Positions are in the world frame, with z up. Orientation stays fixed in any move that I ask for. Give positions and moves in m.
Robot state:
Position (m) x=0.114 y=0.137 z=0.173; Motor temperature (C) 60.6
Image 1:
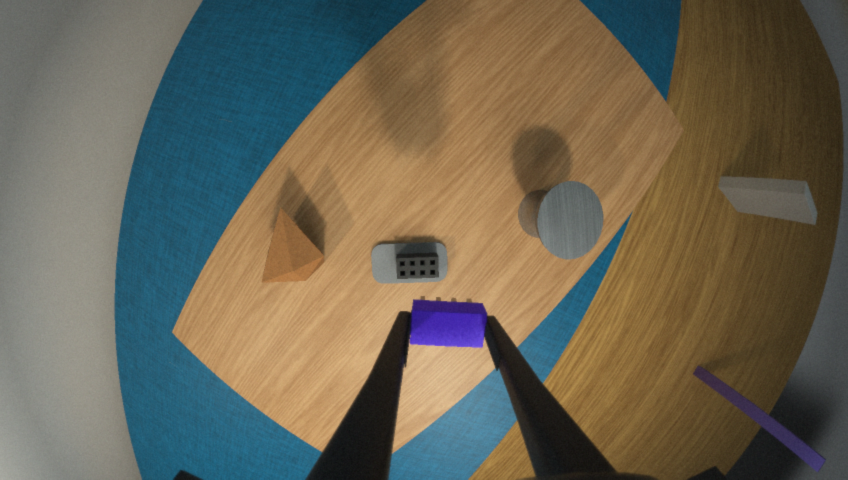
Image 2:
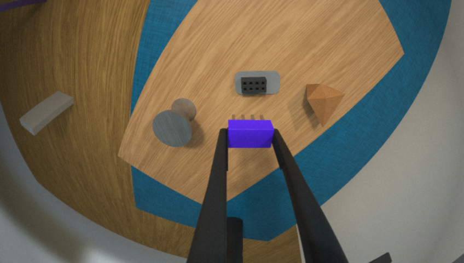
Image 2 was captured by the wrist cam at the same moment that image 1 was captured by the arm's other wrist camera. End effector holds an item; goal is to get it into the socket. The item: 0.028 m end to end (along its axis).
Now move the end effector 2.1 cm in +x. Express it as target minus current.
x=0.021 y=0.000 z=0.000
